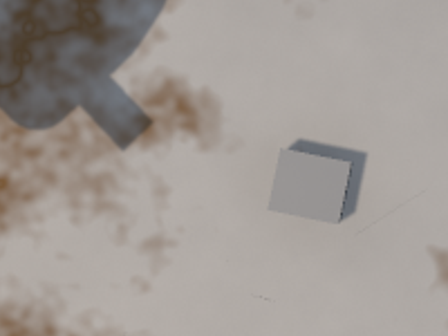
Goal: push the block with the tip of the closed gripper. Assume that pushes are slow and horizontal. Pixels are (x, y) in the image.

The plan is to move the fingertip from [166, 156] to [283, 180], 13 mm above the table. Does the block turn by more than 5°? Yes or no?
No
